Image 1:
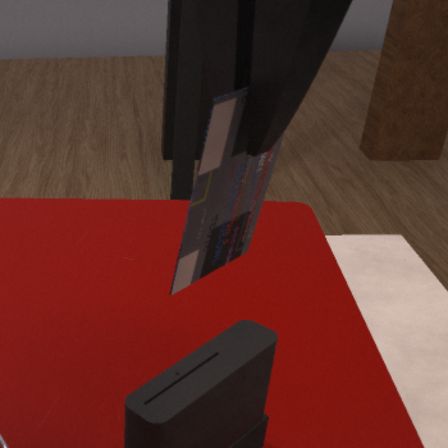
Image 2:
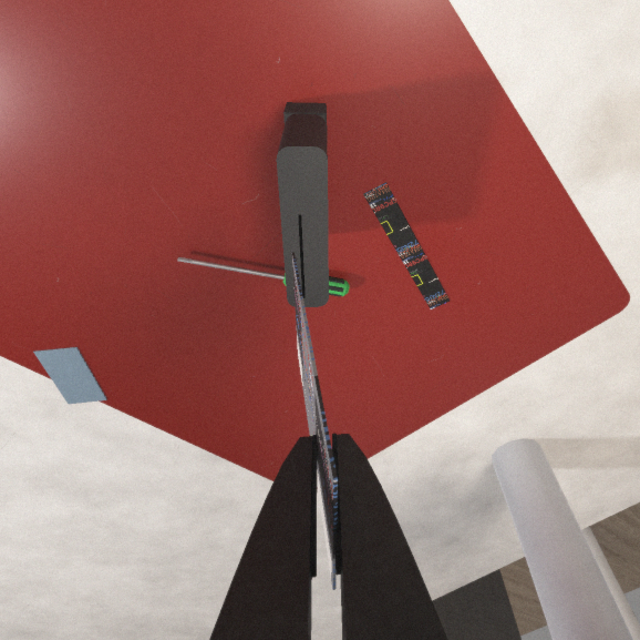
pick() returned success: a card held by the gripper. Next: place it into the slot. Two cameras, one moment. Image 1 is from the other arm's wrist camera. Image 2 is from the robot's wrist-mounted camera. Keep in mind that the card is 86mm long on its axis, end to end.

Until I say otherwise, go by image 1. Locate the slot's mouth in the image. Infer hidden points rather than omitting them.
(183, 377)

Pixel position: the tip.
(210, 272)

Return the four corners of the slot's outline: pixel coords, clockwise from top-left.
(144, 402), (216, 352), (218, 354), (146, 404)

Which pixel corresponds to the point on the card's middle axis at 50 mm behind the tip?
(237, 172)

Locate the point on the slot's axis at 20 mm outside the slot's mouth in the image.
(185, 344)

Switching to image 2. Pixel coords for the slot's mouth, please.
(301, 259)

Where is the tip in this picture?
(296, 306)

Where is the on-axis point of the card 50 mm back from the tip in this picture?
(313, 411)

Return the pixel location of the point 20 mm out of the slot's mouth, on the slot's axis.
(300, 281)

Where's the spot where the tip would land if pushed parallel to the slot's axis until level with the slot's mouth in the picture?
(301, 238)

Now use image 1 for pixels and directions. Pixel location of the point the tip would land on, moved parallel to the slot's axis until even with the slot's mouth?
(200, 365)

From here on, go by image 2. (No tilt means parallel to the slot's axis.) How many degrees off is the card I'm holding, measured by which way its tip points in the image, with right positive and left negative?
-9°

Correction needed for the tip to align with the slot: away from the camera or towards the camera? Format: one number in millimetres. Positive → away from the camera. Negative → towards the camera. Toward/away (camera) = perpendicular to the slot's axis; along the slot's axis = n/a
13.1

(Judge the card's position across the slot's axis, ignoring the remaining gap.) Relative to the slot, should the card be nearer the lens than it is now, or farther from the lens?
Farther

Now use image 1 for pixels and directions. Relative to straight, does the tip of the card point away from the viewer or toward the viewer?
away

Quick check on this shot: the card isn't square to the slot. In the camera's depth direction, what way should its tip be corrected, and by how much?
Toward the camera, 5°
